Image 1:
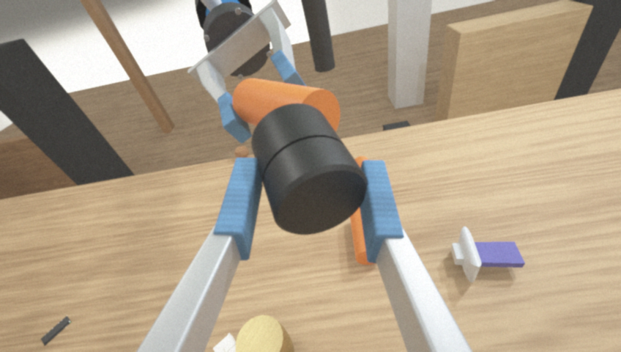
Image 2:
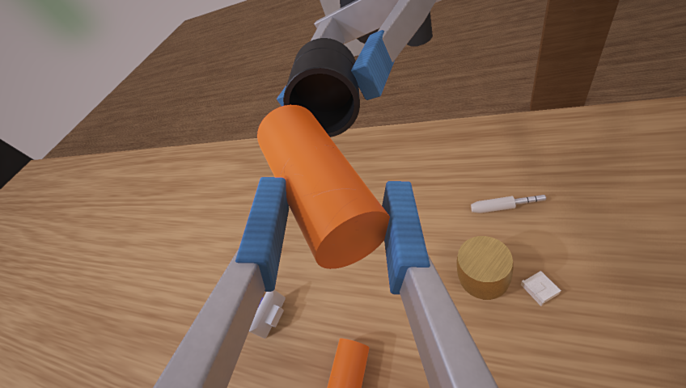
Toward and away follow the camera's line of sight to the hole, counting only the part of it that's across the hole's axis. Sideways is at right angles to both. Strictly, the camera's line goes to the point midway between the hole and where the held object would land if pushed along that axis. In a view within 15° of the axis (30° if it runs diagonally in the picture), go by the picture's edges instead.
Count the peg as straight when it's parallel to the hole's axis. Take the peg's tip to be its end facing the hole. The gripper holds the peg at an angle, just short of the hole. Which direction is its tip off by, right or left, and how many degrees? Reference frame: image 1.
Right, 26 degrees

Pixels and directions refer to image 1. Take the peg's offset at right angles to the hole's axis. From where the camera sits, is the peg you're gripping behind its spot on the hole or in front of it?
Behind

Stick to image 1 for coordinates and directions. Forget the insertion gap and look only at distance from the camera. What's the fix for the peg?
Move it toward the camera.

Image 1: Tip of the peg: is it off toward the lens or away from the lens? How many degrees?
Toward the lens, 6°

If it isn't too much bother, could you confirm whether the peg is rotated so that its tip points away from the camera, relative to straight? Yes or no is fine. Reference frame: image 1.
No

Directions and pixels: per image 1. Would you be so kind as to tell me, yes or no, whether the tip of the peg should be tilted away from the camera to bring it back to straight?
Yes

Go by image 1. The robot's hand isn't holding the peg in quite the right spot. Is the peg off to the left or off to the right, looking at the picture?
It's off to the right.

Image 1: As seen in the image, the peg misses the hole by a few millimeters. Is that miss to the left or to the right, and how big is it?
To the right, 16.1 mm
